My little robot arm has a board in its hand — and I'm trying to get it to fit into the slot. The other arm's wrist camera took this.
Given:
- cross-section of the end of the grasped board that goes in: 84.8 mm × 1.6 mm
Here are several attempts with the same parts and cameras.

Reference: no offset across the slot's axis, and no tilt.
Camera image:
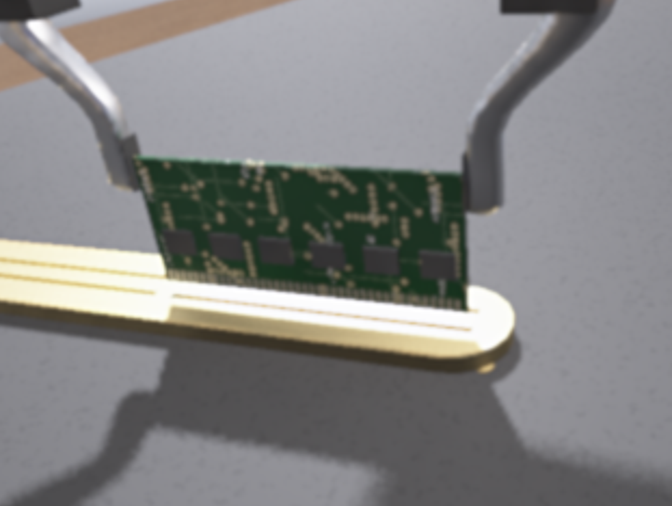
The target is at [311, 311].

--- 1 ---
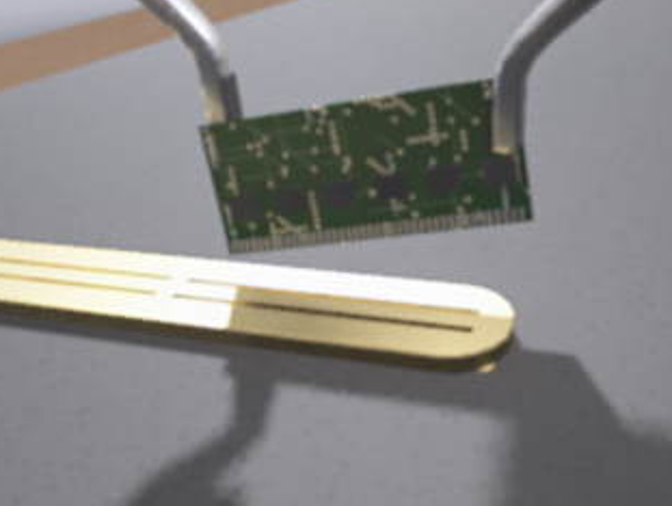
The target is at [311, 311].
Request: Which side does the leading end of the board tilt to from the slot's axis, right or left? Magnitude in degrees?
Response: right, 4°
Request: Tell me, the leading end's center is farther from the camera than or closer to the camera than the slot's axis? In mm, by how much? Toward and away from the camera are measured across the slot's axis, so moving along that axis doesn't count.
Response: farther, 10.8 mm
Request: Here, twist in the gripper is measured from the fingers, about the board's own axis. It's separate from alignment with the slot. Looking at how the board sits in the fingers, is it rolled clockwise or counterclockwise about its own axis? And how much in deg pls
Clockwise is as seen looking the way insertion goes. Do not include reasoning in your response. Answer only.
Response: counterclockwise, 5°
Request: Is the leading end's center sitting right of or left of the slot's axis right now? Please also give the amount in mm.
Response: right, 18.9 mm
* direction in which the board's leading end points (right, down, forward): [0.17, 0.95, 0.27]
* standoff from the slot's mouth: 13.0 mm

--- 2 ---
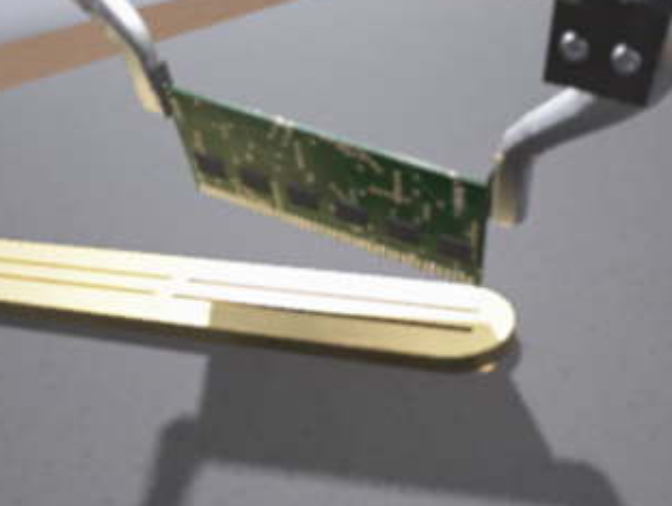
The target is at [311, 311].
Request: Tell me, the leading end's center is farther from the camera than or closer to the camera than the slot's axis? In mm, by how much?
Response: farther, 12.0 mm
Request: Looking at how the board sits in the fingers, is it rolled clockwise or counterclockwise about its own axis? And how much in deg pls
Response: 0°
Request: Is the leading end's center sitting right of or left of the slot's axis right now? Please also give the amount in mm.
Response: right, 8.3 mm
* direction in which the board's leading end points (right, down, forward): [0.03, 0.62, 0.79]
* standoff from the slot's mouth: 14.8 mm

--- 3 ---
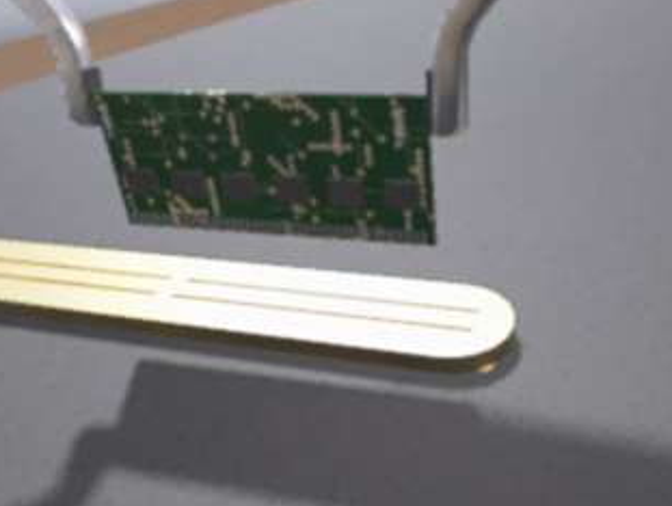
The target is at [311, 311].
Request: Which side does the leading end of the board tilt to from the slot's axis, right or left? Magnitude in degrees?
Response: 0°
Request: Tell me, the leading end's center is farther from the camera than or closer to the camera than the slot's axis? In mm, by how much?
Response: farther, 6.5 mm
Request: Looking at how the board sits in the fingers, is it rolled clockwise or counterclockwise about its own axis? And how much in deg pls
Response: 0°
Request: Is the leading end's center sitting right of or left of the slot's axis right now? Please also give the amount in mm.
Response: left, 5.9 mm
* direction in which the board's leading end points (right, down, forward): [0.08, 0.86, 0.50]
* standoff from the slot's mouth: 20.7 mm

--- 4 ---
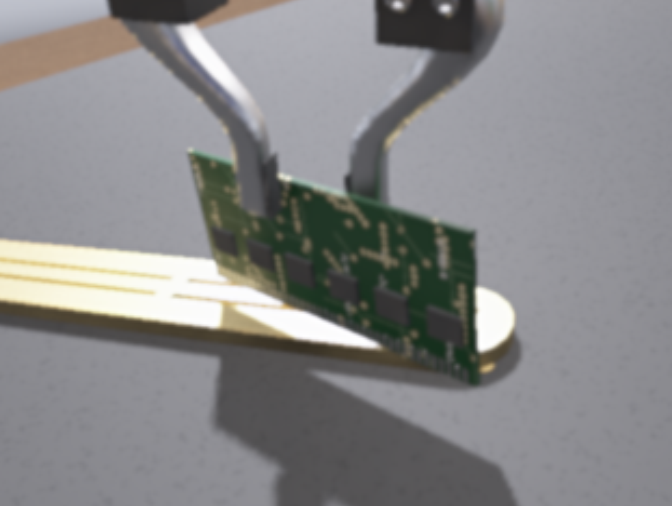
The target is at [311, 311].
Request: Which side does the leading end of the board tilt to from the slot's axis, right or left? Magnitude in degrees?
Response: 0°
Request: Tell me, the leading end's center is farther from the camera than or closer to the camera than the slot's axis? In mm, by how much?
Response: closer, 15.2 mm
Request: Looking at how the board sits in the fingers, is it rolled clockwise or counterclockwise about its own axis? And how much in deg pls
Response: clockwise, 22°
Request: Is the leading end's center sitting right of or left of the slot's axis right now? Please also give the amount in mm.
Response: right, 4.3 mm
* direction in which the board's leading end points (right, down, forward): [0.08, 0.86, 0.50]
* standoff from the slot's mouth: 5.5 mm

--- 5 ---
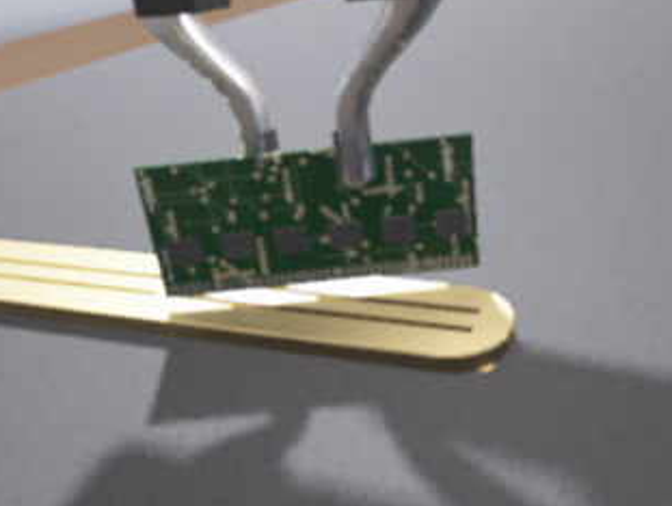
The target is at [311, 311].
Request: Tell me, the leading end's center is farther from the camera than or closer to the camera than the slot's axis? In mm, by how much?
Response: farther, 8.4 mm
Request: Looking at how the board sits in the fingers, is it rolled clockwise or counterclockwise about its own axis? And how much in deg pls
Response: counterclockwise, 21°
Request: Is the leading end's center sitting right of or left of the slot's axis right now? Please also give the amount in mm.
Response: right, 4.2 mm
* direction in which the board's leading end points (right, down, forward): [0.09, 0.91, 0.40]
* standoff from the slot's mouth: 3.2 mm

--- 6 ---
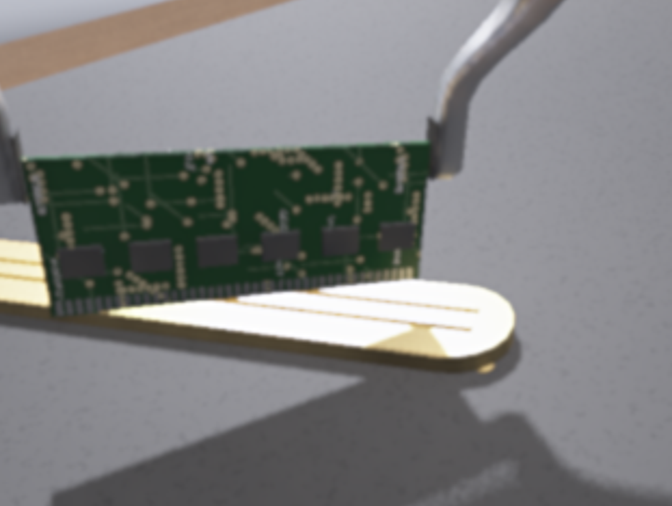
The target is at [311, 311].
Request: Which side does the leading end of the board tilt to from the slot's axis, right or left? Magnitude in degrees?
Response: left, 8°
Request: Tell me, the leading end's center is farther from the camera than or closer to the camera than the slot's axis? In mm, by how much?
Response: closer, 10.4 mm
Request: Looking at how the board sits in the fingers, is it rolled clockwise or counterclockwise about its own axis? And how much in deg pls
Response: 0°
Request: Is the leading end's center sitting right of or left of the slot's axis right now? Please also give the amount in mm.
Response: left, 14.5 mm
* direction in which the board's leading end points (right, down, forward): [-0.07, 0.88, 0.48]
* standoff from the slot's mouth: 14.3 mm

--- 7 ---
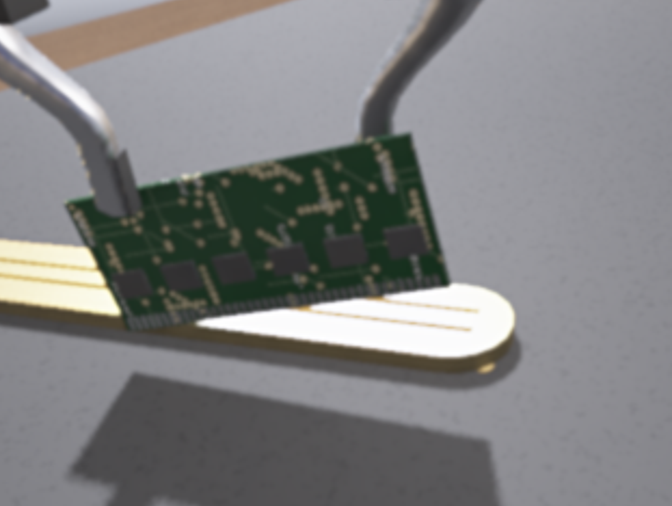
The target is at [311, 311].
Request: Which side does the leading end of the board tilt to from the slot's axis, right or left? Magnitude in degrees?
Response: right, 9°
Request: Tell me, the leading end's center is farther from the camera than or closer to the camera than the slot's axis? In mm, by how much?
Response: closer, 12.3 mm
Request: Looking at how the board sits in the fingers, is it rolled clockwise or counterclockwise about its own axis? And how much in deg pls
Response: clockwise, 8°
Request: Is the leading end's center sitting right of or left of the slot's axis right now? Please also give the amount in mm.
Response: left, 7.7 mm
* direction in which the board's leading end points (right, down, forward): [0.26, 0.86, 0.43]
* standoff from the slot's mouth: 9.9 mm
